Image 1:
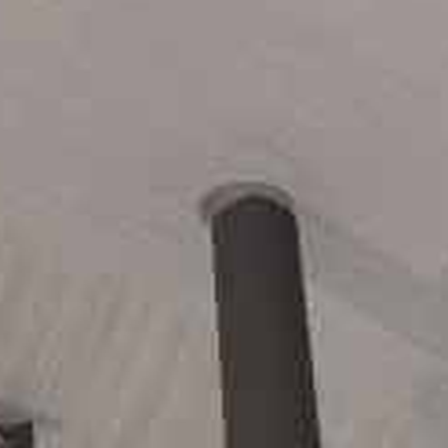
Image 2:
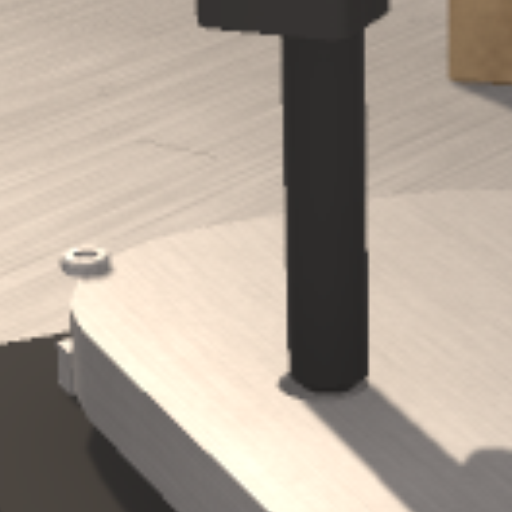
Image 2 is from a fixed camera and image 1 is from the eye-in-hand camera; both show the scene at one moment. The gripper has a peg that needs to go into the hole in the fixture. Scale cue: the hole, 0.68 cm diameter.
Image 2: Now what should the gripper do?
It's lined up and straight, so slide it straight in.
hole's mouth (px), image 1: (245,210)
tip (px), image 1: (253,213)
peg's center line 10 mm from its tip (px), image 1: (264,340)
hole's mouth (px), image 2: (323,383)
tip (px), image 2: (329,383)
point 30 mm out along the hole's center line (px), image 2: (316,23)
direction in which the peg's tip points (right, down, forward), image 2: [0.02, 0.94, 0.33]
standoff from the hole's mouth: 0.2 mm
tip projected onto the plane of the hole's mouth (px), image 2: (329,385)
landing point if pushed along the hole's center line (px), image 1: (253,211)

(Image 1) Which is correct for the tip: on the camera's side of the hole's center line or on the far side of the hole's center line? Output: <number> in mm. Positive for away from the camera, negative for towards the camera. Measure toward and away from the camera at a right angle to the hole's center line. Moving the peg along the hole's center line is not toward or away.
0.3

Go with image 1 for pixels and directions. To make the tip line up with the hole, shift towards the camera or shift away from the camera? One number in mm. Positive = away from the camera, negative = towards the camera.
-0.3
